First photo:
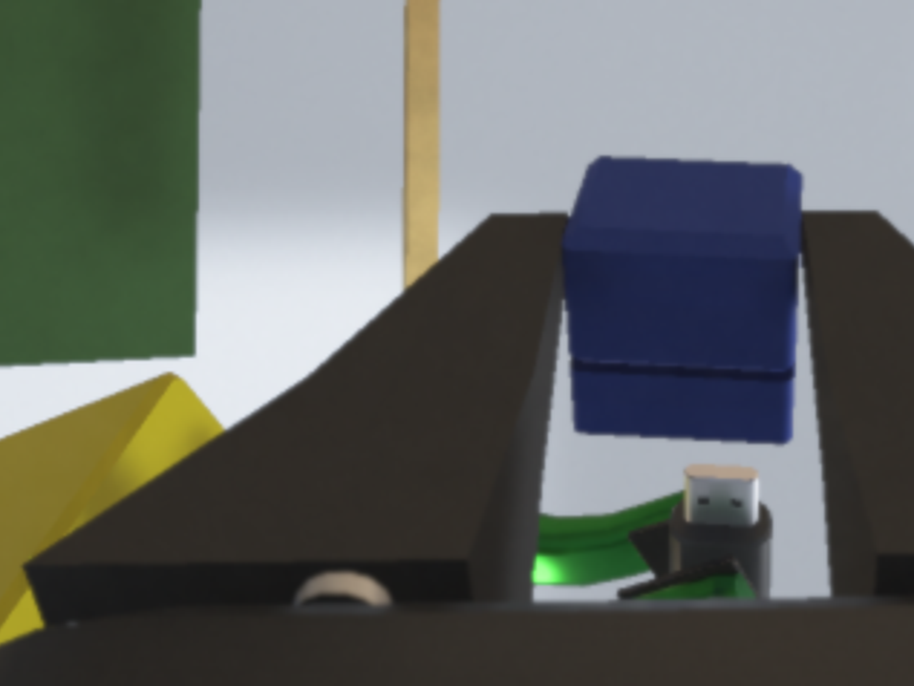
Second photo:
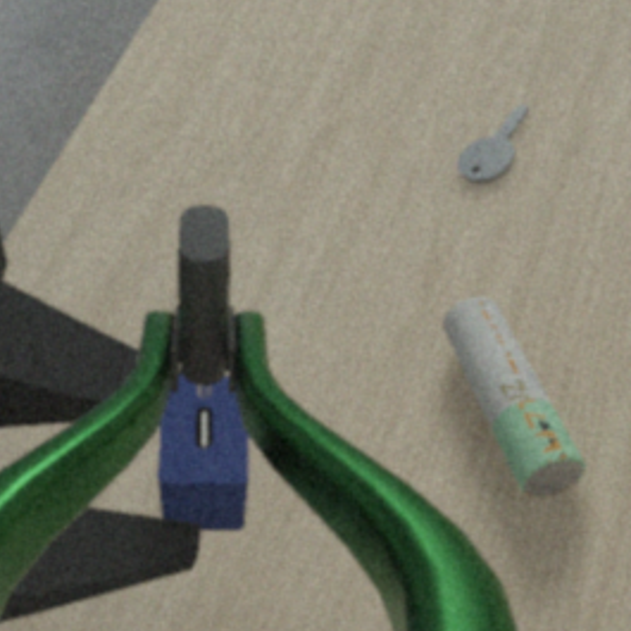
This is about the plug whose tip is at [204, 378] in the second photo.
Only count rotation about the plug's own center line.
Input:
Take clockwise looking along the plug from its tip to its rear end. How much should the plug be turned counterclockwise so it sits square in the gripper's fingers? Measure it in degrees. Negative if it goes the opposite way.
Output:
0
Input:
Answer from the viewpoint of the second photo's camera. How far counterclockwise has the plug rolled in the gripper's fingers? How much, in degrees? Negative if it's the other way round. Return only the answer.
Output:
0
